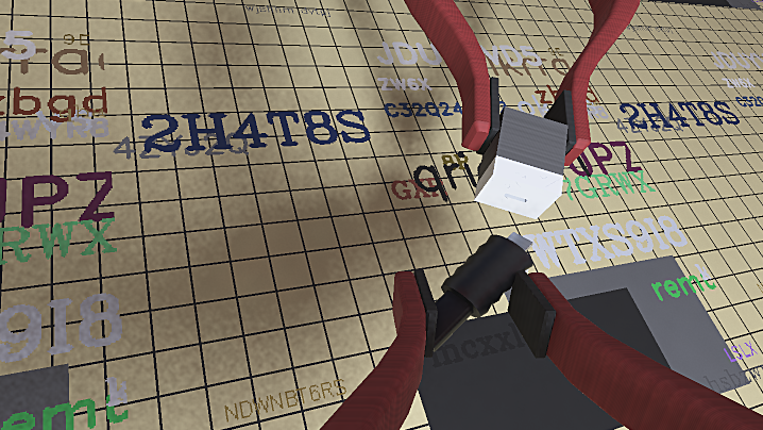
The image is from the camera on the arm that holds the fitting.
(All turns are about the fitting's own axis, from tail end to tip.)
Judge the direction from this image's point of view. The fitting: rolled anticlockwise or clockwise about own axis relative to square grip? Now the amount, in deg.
25° anticlockwise
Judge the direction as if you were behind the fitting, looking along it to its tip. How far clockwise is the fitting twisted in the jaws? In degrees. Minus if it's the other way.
-25
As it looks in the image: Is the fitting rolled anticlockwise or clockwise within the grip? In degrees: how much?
25° anticlockwise
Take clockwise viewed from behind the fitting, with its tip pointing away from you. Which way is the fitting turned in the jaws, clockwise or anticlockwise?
Anticlockwise
